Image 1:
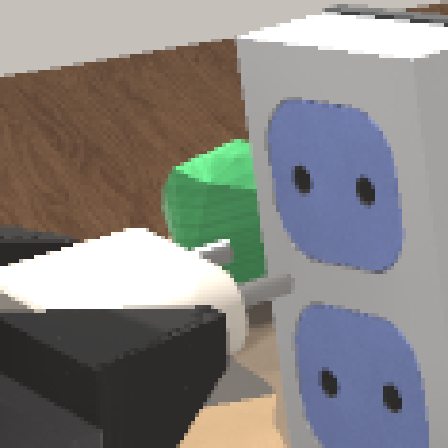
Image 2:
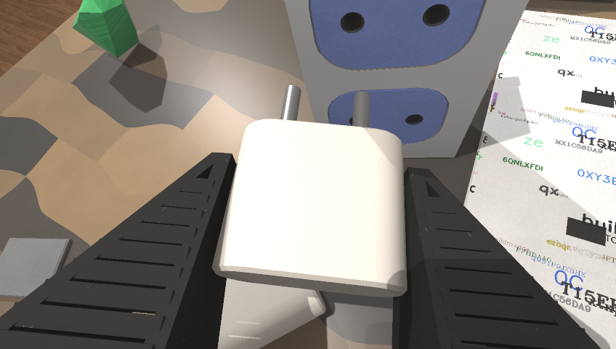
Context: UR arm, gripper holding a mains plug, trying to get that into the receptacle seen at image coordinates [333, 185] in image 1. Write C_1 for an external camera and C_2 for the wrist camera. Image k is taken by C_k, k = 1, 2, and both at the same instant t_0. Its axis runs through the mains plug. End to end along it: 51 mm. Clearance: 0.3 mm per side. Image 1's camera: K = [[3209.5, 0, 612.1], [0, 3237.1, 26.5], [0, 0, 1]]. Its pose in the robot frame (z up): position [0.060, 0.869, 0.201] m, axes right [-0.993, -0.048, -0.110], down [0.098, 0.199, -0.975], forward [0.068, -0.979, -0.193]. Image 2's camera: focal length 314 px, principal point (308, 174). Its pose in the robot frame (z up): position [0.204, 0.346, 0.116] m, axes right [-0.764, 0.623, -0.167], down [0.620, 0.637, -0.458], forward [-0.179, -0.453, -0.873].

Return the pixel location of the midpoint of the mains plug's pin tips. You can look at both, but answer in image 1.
(257, 266)
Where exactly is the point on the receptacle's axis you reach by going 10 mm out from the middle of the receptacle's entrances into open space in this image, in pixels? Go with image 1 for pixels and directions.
(289, 199)
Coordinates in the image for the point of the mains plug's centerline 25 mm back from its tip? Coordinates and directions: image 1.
(145, 301)
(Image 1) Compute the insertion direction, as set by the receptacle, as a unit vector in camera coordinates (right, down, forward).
[0.73, -0.21, 0.65]
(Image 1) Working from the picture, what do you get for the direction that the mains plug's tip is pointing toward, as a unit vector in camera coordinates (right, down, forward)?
[0.74, -0.21, 0.64]
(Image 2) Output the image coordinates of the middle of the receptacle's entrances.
(393, 19)
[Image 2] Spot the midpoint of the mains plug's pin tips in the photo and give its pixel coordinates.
(327, 92)
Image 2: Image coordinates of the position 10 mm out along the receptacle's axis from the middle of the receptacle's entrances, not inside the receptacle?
(394, 49)
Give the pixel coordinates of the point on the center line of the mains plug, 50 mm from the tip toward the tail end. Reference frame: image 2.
(308, 279)
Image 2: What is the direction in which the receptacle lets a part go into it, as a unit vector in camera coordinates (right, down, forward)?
[0.09, -0.89, 0.45]
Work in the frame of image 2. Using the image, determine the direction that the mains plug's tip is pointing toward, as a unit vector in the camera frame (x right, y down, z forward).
[0.11, -0.89, 0.45]
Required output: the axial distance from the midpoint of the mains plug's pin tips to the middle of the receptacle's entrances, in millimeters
7 mm
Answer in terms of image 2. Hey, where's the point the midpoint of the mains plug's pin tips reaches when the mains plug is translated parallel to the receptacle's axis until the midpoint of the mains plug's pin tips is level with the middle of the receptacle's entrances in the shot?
(329, 72)
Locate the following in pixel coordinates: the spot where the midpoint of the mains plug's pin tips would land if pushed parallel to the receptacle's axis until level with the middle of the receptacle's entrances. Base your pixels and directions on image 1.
(289, 255)
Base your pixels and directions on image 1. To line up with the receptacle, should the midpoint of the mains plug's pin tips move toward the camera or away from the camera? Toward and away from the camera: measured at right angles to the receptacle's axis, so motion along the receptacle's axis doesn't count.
toward
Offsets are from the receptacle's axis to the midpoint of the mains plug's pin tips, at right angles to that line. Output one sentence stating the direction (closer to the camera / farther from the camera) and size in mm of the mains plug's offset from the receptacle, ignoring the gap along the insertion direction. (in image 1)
The mains plug is 20 mm farther from the camera.
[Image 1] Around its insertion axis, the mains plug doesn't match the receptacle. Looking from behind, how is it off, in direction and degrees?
Clockwise by 10°
